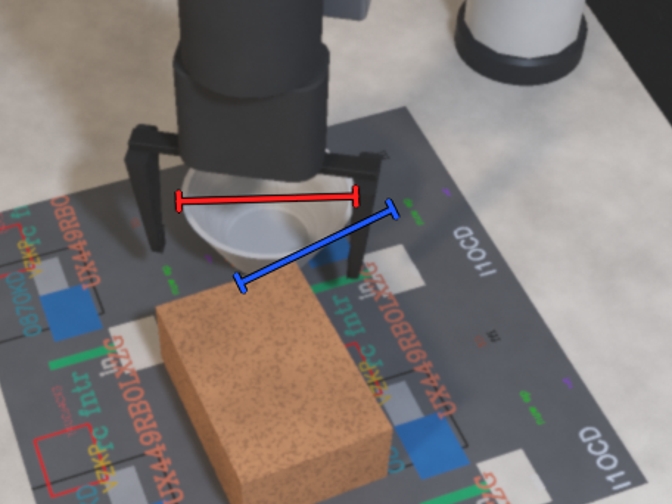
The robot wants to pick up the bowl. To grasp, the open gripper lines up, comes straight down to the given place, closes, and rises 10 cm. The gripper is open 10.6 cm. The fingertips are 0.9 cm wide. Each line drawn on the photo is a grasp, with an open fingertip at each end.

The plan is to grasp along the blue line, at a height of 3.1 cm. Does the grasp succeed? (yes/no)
no
